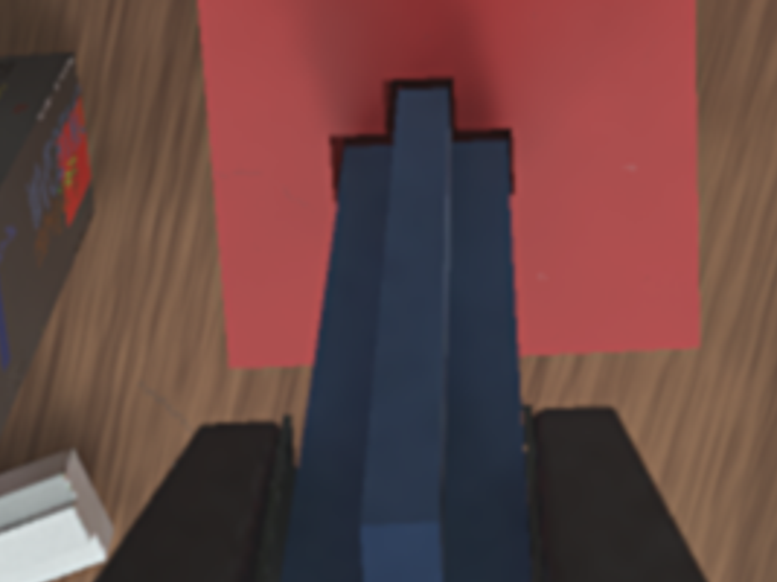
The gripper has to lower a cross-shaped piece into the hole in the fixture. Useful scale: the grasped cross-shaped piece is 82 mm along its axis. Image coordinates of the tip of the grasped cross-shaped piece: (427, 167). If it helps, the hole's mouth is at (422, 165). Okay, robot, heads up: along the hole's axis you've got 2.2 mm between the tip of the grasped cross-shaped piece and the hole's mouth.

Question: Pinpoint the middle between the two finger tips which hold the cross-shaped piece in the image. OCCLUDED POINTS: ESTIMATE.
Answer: (412, 492)
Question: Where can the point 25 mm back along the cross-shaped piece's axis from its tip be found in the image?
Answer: (423, 270)
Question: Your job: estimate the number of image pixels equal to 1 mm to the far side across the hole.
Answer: 10.1
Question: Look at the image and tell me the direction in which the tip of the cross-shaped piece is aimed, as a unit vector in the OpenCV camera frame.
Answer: [-0.02, -0.31, 0.95]
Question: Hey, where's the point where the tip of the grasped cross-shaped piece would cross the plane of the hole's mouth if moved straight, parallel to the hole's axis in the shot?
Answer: (428, 158)
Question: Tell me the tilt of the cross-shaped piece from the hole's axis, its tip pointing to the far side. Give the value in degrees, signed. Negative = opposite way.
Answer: 0
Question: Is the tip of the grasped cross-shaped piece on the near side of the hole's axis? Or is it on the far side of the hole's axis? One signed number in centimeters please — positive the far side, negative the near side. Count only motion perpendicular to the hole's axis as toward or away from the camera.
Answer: -0.1
